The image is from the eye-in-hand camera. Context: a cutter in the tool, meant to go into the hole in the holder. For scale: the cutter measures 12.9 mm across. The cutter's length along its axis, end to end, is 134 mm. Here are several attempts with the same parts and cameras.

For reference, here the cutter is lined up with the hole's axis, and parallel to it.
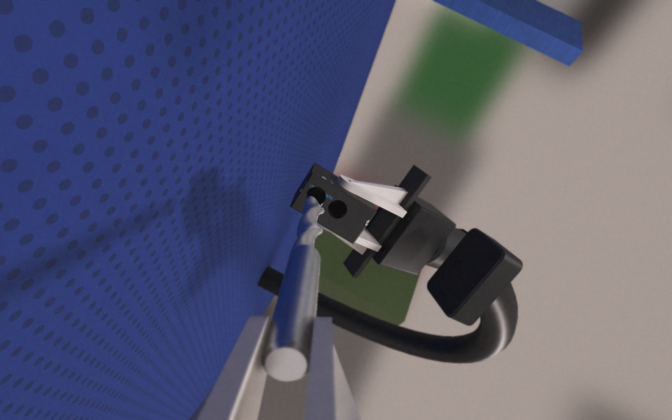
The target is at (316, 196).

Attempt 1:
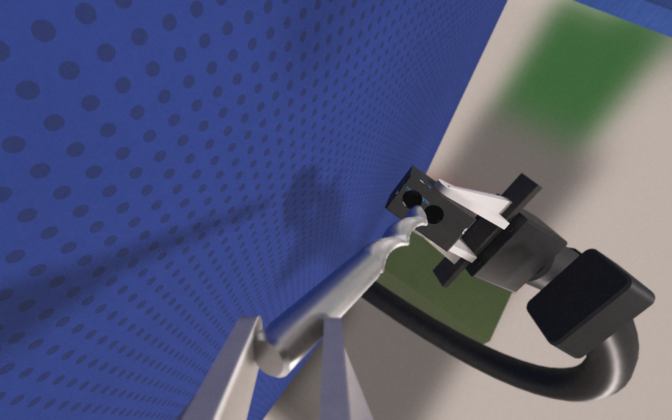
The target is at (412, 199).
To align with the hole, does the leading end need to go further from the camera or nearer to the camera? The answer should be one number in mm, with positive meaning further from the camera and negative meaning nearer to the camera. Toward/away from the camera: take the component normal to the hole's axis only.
-0.1
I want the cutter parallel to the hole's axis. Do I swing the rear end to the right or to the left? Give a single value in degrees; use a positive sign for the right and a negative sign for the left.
+15
